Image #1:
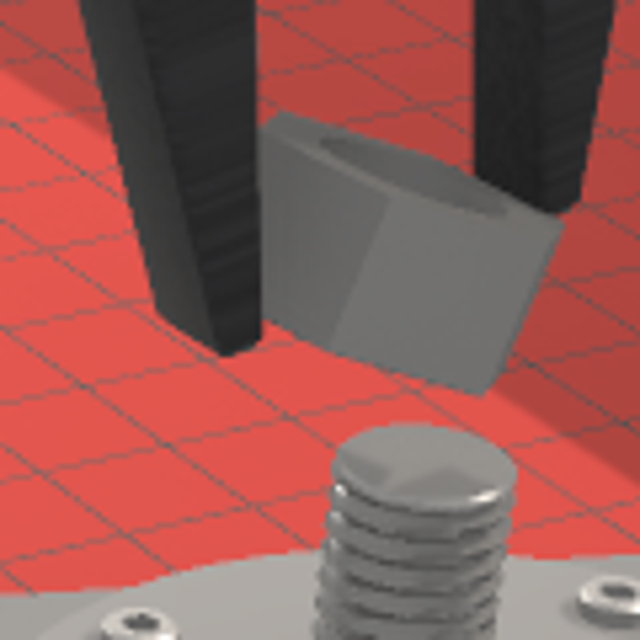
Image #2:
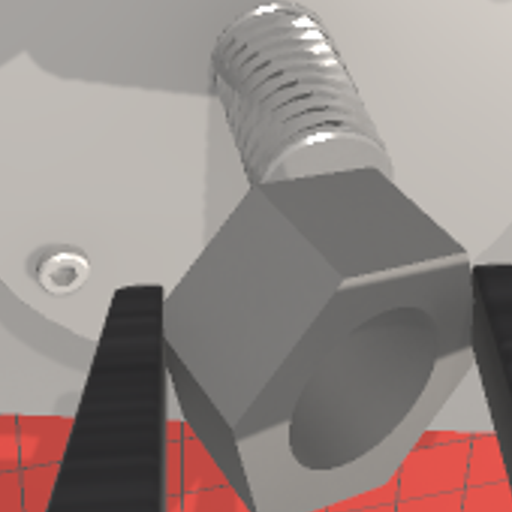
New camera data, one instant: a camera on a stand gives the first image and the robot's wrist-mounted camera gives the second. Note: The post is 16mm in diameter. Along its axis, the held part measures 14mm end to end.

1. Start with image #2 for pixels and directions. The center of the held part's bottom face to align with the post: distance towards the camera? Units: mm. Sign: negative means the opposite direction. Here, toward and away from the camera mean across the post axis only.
-4

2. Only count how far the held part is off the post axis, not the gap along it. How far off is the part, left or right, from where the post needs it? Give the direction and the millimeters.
8 mm left

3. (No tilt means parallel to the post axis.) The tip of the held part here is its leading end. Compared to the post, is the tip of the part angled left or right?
Left.
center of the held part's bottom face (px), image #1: [349, 328]
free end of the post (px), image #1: [426, 461]
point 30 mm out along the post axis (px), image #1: [472, 131]
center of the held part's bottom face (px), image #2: [278, 288]
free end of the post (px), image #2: [327, 191]
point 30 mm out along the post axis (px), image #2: [424, 432]
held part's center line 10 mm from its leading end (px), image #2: [341, 360]
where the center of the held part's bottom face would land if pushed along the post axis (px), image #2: [247, 192]
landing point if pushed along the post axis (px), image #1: [330, 473]

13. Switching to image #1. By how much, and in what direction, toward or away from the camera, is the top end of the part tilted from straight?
14° away from the camera

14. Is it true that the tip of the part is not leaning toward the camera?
No
